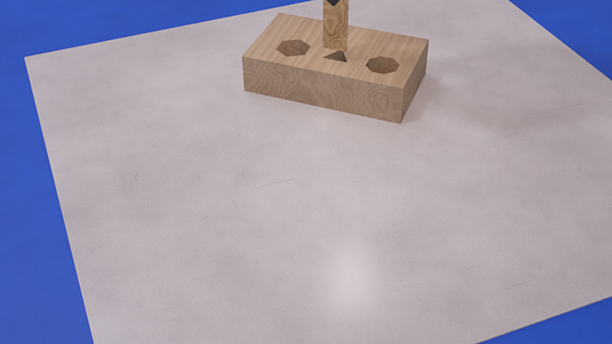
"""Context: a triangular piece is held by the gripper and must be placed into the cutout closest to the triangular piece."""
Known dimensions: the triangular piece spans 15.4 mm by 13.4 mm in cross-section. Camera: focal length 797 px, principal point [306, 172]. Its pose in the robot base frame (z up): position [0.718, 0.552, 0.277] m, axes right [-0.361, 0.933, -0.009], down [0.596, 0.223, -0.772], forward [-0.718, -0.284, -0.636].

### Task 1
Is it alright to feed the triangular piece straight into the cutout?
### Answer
Yes. It's lined up and straight, so guide it straight in.
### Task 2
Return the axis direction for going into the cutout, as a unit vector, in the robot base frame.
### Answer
[0.00, 0.00, -1.00]
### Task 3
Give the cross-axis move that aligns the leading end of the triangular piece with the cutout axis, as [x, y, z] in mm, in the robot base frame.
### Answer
[-0.1, -0.1, 0.0]
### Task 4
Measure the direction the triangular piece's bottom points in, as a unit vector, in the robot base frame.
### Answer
[0.00, 0.00, -1.00]
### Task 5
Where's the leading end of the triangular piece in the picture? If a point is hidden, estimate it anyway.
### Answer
[337, 46]
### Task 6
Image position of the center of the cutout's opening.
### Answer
[337, 56]
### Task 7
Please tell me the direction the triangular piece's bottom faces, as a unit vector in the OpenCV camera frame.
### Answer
[0.01, 0.77, 0.64]
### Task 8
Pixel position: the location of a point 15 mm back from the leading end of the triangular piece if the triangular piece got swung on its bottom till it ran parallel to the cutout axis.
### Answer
[337, 24]
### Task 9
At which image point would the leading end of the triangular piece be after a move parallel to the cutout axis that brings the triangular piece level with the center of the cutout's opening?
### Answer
[337, 56]
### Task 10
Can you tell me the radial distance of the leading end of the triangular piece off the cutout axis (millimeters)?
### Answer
0.2
